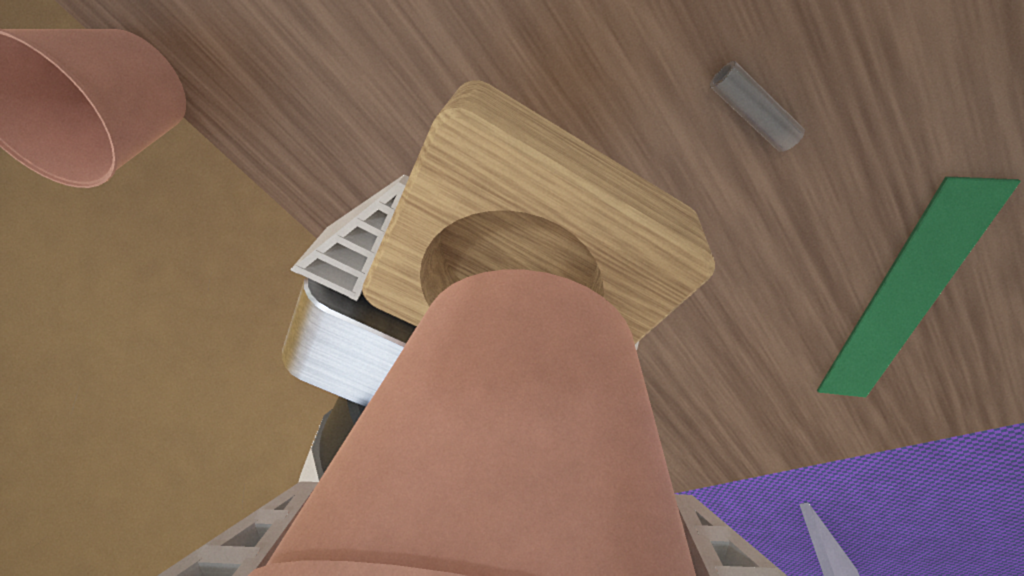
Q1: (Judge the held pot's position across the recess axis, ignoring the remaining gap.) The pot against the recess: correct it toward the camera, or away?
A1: away
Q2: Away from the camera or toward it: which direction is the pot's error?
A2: Toward the camera.
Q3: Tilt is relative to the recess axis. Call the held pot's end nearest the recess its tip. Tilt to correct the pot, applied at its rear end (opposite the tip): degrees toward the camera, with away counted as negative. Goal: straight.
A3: 4°
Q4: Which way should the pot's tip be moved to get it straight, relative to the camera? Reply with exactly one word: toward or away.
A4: away
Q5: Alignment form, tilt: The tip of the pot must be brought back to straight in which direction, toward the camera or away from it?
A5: The tip must be brought back 4° away from the camera.
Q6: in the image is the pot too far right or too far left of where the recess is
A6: too far right
